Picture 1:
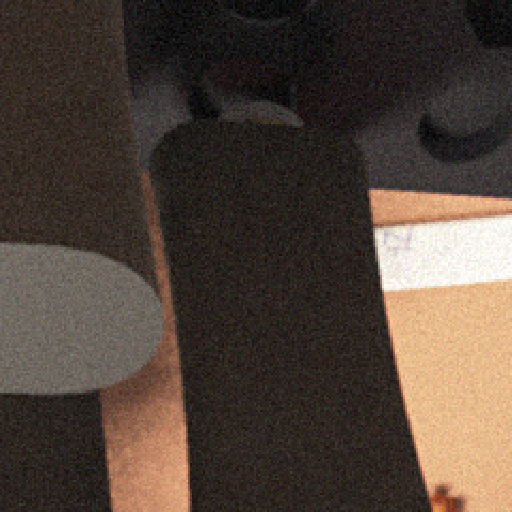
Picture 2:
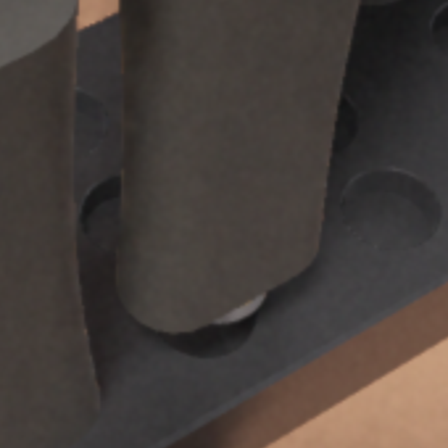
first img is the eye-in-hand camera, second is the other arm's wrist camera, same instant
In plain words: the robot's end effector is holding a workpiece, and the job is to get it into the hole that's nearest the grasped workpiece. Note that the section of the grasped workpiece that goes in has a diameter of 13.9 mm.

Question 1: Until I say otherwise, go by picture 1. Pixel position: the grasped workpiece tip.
(255, 142)

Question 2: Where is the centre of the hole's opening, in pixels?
(241, 104)

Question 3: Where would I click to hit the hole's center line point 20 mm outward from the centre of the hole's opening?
(255, 211)

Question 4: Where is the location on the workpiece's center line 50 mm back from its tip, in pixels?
(301, 449)

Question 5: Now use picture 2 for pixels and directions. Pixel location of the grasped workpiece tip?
(216, 281)

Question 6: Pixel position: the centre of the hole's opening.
(204, 311)

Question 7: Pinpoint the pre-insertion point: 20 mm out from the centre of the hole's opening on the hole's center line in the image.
(214, 229)

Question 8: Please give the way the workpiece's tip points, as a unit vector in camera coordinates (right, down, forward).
[0.02, 0.45, 0.89]

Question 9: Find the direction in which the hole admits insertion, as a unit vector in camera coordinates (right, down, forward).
[0.00, 0.42, 0.91]

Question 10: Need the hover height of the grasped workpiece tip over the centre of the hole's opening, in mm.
7.1 mm

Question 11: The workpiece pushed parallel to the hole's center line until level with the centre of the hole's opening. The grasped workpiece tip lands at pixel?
(212, 308)

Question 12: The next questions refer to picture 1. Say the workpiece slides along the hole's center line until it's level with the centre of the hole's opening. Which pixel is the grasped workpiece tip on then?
(250, 106)

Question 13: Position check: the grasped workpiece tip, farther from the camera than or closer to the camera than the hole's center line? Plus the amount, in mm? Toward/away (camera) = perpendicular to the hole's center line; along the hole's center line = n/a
Farther, 0.6 mm

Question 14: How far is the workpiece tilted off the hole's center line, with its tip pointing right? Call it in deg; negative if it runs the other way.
-1

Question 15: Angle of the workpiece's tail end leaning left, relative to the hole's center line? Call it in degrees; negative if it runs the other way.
-1

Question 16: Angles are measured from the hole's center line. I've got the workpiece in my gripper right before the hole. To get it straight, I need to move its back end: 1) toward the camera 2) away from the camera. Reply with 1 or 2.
2

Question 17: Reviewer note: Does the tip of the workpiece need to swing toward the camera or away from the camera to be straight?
The tip needs to swing 2° toward the camera.
